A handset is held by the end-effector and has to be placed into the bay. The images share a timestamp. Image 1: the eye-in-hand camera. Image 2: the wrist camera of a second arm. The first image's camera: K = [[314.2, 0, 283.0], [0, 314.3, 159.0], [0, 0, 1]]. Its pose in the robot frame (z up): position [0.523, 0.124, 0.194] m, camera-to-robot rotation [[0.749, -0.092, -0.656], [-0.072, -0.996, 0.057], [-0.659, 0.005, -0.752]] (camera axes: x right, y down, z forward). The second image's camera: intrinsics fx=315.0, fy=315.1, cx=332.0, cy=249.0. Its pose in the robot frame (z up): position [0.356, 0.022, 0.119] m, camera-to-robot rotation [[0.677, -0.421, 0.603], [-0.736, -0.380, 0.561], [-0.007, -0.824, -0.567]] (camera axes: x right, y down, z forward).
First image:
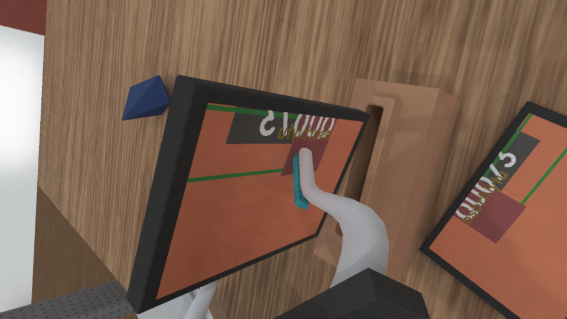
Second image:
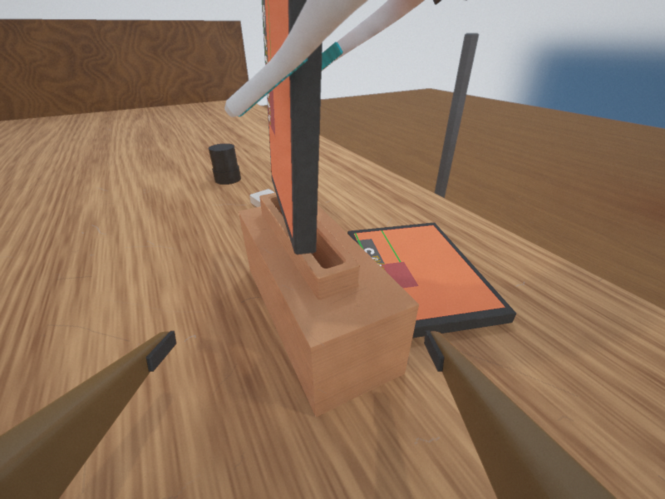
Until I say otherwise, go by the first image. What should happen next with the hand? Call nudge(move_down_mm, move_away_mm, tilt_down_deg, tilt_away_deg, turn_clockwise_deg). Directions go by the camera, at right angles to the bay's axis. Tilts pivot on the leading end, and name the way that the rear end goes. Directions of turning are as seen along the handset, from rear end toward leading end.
nudge(-0.6, -6.4, -2, 3, -11)
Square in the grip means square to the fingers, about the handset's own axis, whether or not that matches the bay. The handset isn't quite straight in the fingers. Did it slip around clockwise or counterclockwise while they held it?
It slipped around counterclockwise, 27.6 degrees.
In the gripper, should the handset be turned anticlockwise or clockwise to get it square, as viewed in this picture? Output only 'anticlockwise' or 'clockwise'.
clockwise
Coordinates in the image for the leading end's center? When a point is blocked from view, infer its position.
(336, 176)
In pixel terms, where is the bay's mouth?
(357, 173)
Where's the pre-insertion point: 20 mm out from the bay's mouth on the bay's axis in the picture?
(337, 175)
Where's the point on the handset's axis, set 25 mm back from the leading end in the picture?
(309, 180)
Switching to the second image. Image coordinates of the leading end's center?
(289, 209)
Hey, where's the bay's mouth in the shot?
(300, 223)
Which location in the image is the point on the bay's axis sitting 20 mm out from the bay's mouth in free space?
(297, 184)
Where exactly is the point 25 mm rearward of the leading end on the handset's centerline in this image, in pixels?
(288, 154)
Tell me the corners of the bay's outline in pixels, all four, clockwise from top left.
(269, 196), (285, 193), (345, 261), (323, 268)
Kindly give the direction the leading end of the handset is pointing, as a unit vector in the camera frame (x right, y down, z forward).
[-0.05, 0.83, 0.56]
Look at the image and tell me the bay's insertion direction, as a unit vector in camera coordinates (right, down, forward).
[0.01, 0.82, 0.57]
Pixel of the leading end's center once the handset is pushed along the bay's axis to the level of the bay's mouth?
(291, 229)
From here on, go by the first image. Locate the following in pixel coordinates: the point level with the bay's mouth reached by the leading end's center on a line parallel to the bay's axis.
(346, 175)
